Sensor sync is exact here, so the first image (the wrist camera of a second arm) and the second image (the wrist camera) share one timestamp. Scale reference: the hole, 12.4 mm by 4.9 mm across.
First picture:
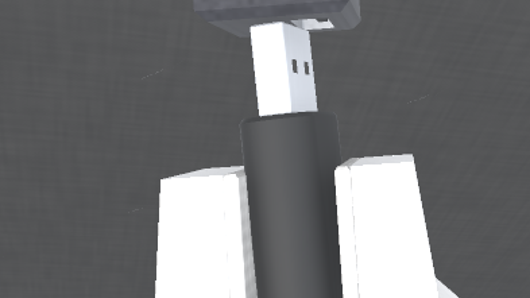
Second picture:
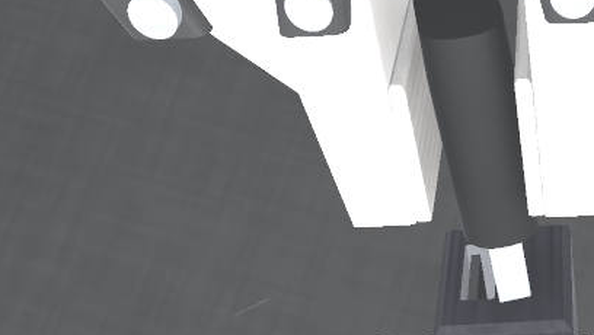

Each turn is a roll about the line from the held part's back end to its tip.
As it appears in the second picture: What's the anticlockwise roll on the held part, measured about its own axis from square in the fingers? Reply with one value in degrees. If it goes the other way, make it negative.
10

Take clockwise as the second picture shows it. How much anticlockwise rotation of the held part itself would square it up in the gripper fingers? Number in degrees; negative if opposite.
-10

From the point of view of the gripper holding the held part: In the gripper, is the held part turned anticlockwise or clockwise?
anticlockwise
